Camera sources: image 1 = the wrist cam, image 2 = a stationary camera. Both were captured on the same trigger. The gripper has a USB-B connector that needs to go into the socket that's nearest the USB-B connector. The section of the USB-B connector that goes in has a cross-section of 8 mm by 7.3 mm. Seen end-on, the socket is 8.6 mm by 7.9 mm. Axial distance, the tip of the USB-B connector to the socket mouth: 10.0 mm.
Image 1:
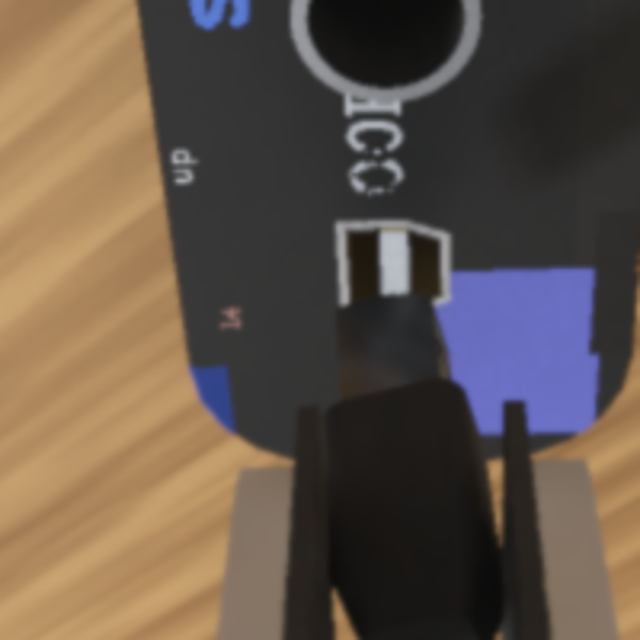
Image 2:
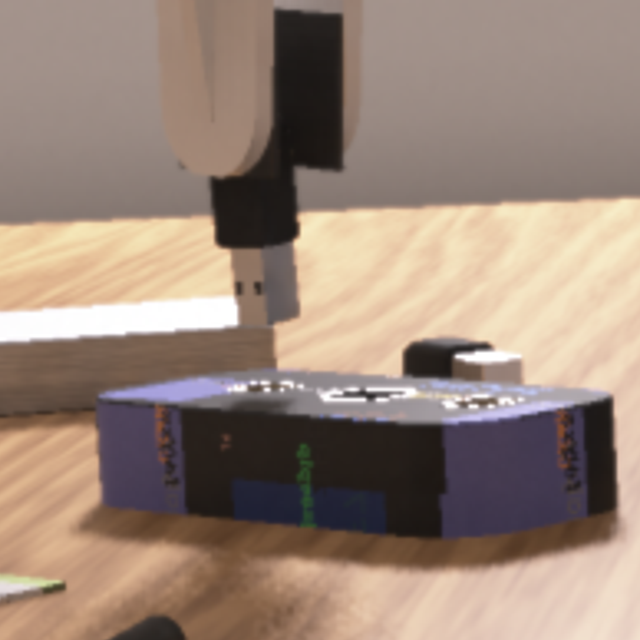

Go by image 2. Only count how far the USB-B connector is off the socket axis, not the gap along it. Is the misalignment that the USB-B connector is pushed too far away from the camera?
No

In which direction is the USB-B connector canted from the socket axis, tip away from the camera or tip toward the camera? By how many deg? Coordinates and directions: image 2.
Away, 2 deg

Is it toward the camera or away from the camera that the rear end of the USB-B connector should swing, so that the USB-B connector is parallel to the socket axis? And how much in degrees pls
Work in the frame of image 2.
Away, 2 deg

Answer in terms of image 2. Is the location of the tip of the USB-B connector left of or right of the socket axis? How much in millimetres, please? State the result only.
Right, 1.0 mm

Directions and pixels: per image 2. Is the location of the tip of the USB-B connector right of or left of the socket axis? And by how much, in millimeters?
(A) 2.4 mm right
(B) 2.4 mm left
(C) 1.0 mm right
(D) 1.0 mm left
C

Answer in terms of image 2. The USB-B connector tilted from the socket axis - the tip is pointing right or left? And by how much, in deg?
Right, 2 deg

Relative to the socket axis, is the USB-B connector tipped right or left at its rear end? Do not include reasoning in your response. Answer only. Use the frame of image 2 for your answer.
Left

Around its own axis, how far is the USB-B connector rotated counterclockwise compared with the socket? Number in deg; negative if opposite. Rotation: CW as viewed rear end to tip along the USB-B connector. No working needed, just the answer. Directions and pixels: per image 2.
14
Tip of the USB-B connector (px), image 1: (394, 332)
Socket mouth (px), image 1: (394, 269)
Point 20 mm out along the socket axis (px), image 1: (396, 431)
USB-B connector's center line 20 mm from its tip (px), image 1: (411, 512)
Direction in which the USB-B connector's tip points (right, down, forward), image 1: [-0.05, -0.67, 0.74]
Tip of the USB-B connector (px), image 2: (265, 321)
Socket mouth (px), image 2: (262, 387)
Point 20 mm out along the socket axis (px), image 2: (255, 256)
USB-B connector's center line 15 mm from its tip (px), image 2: (256, 223)
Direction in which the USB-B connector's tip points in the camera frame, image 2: [0.08, 0.99, 0.13]
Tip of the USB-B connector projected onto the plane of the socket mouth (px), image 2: (269, 387)
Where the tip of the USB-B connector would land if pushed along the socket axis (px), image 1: (393, 255)

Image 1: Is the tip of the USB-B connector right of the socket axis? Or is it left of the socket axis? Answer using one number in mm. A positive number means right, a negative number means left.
-0.1
